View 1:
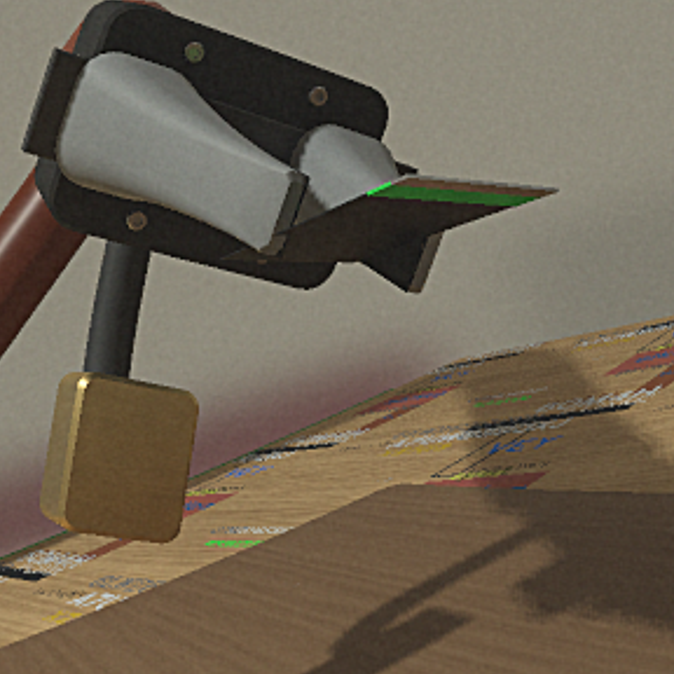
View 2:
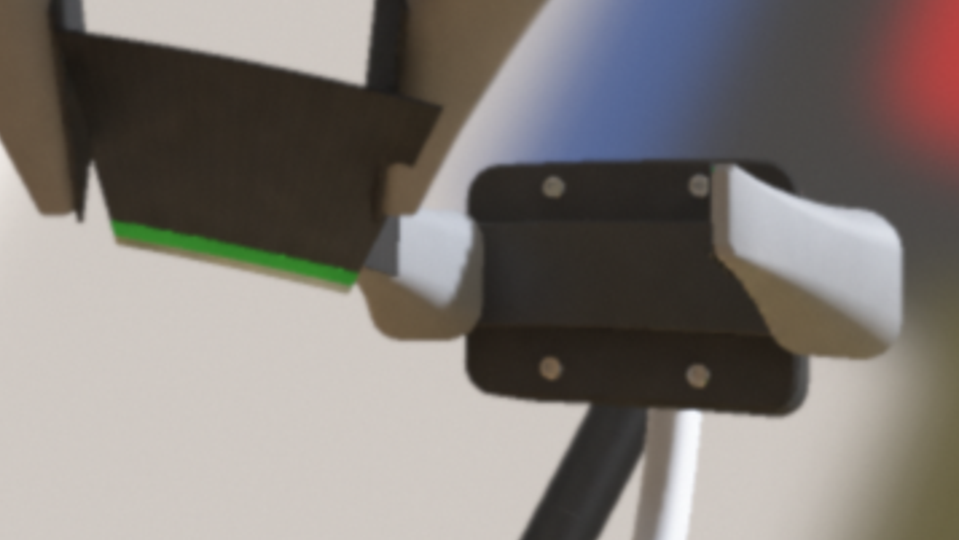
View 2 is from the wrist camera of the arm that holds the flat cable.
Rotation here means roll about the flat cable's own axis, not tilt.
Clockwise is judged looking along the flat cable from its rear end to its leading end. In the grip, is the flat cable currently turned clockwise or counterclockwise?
clockwise
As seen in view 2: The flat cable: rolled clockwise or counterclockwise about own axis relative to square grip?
clockwise
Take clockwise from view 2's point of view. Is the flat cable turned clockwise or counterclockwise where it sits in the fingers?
clockwise
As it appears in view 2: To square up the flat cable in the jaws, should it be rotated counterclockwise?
yes
